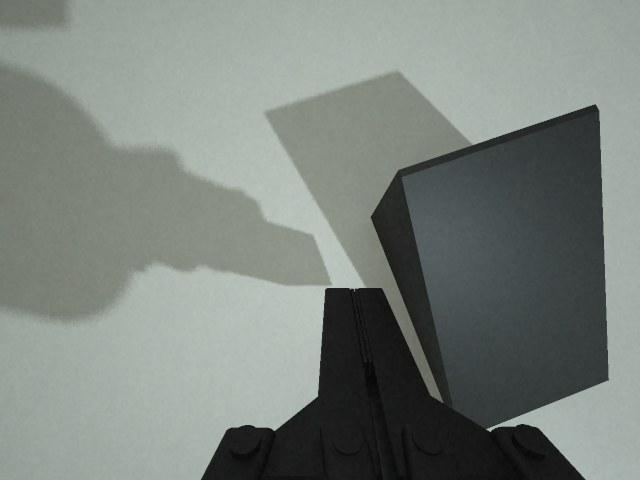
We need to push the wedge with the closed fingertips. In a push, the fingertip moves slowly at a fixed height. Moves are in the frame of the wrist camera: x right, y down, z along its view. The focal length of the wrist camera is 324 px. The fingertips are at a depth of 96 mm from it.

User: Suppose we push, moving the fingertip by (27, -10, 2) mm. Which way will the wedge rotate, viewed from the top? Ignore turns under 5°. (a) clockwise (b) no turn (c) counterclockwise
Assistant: b
